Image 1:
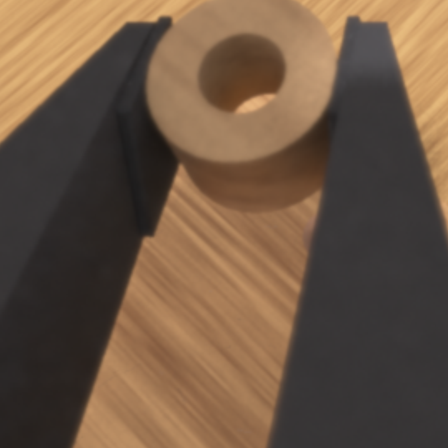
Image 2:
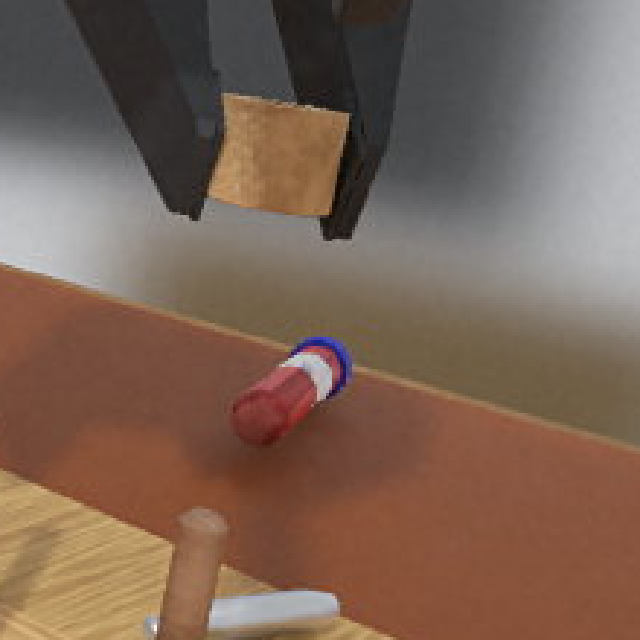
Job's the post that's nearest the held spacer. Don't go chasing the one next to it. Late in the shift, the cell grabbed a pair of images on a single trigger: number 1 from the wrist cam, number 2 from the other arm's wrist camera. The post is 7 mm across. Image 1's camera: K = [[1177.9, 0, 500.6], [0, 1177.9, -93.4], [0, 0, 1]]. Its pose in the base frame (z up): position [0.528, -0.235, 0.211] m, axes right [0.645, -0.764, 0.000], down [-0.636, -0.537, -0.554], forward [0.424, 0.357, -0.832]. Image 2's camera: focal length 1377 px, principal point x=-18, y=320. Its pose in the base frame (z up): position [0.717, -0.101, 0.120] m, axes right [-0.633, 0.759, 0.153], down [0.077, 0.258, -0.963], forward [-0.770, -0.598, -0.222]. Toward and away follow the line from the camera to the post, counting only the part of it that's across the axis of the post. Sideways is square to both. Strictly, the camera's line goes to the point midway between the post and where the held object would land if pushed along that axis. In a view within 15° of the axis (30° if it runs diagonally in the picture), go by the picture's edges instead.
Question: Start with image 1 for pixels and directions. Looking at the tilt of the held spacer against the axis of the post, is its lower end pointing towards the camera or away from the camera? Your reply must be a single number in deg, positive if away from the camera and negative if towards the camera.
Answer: 0.0
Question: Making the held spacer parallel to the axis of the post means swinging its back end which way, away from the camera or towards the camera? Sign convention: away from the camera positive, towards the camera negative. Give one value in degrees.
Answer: 0.0
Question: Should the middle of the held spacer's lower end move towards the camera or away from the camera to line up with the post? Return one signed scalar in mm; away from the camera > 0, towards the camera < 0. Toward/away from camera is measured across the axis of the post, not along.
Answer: +3.5
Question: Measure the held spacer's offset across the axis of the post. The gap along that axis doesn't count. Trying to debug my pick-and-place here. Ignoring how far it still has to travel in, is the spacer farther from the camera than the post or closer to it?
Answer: Closer
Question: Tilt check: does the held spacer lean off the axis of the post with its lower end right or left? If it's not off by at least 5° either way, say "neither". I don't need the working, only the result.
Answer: neither
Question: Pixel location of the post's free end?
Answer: x=327, y=231
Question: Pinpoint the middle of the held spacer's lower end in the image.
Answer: x=266, y=131
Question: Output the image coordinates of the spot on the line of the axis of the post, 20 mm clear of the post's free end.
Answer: x=306, y=176
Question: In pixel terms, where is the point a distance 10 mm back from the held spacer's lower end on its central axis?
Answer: x=248, y=88
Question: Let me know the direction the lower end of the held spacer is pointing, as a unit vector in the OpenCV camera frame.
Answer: [0.00, 0.55, 0.83]
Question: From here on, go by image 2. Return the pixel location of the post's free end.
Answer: x=205, y=513
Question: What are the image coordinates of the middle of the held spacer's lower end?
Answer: x=264, y=204
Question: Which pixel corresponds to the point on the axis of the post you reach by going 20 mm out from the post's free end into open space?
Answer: x=233, y=376
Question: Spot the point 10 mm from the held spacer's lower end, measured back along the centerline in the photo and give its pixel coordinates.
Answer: x=279, y=130
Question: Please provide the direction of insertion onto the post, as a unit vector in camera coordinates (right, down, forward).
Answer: [-0.15, 0.96, 0.22]
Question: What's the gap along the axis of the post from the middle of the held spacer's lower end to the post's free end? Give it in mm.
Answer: 43.4 mm
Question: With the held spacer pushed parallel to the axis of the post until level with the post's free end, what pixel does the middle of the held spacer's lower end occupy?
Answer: x=204, y=503
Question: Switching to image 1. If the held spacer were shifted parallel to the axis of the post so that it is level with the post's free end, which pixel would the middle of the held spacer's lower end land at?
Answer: x=321, y=261
